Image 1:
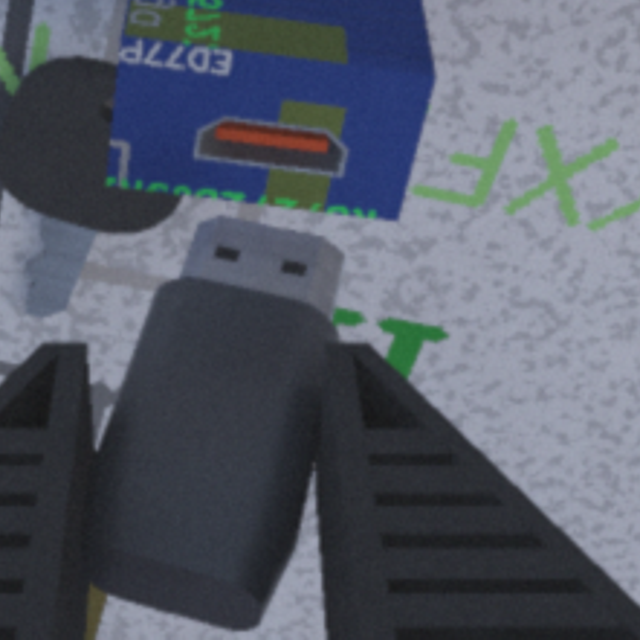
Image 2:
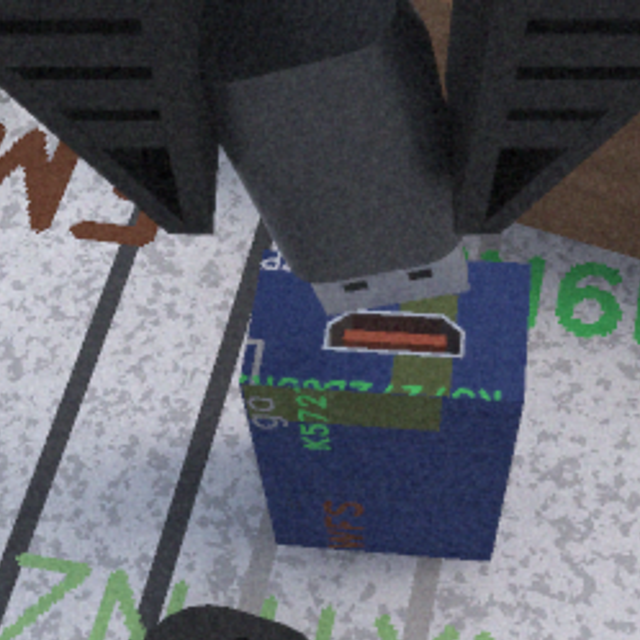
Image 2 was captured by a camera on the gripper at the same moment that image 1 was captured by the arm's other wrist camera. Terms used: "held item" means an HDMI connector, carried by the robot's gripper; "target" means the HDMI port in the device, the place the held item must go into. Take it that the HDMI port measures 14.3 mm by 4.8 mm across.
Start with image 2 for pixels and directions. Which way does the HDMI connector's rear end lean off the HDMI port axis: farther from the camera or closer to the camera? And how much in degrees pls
closer, 10 degrees
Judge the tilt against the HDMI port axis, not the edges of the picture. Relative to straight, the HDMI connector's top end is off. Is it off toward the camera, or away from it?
toward
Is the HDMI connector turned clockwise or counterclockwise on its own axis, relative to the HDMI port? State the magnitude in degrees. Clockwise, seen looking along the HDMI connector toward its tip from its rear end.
counterclockwise, 7 degrees
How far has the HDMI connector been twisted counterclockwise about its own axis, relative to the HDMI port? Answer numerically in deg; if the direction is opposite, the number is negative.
7
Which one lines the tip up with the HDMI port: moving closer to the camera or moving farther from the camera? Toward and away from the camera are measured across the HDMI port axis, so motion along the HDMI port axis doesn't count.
farther
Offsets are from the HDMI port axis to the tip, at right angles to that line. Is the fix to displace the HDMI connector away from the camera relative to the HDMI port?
Yes
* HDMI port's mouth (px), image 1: [271, 145]
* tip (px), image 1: [271, 239]
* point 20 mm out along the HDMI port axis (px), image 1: [270, 294]
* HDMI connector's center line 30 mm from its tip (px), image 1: [178, 553]
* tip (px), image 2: [396, 284]
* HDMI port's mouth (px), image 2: [394, 332]
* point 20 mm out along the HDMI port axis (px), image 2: [395, 186]
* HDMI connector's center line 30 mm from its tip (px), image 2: [305, 47]
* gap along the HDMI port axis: 10 mm
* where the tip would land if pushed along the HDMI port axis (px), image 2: [396, 352]
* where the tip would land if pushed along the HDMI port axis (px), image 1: [271, 166]
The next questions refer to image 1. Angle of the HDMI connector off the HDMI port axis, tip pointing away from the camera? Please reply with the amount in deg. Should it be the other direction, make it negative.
-9
